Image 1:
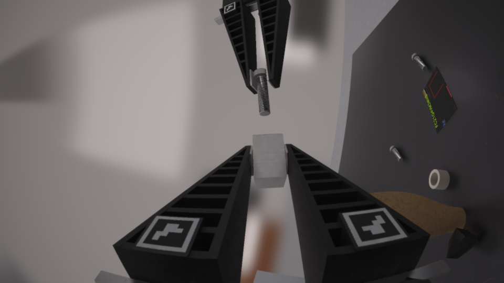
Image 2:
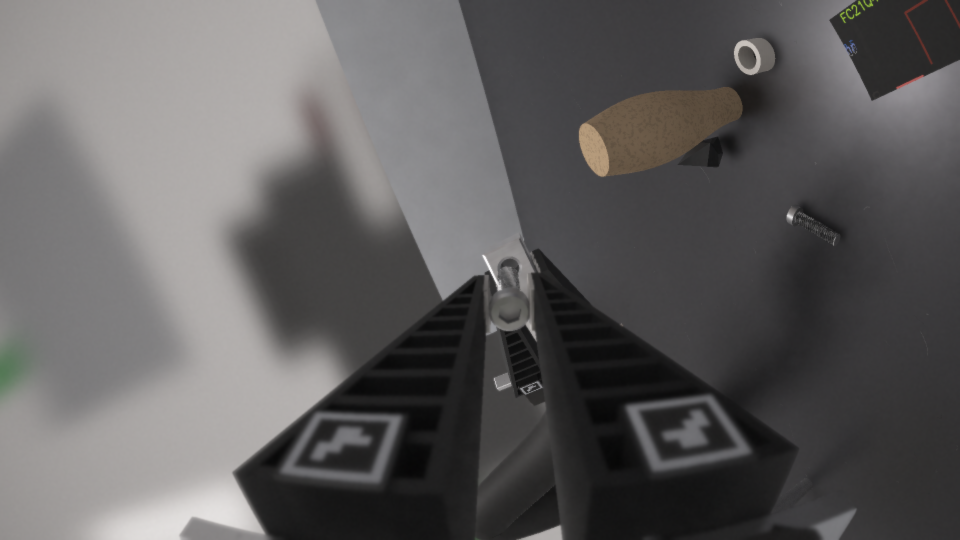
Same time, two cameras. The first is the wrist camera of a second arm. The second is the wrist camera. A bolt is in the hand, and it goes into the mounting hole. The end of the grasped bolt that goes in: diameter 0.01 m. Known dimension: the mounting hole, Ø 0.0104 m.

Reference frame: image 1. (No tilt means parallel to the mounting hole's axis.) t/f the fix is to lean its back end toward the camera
false

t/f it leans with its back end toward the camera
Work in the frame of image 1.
true

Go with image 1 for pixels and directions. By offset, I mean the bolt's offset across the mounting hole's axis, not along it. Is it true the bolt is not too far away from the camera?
No
